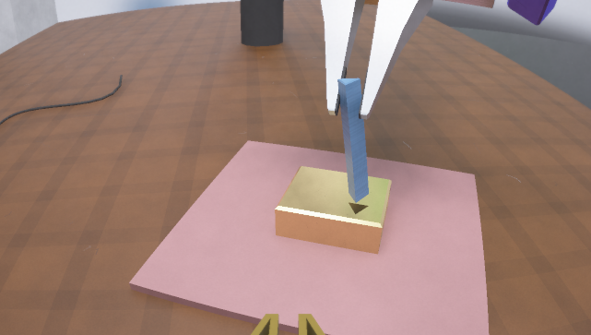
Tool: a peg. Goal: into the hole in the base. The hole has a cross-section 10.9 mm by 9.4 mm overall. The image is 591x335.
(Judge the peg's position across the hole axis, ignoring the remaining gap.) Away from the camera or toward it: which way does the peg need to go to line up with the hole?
away

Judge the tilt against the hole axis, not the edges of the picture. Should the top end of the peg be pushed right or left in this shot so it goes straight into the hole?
Right.

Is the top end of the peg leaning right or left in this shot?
Left.

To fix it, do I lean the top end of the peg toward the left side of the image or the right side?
Right side
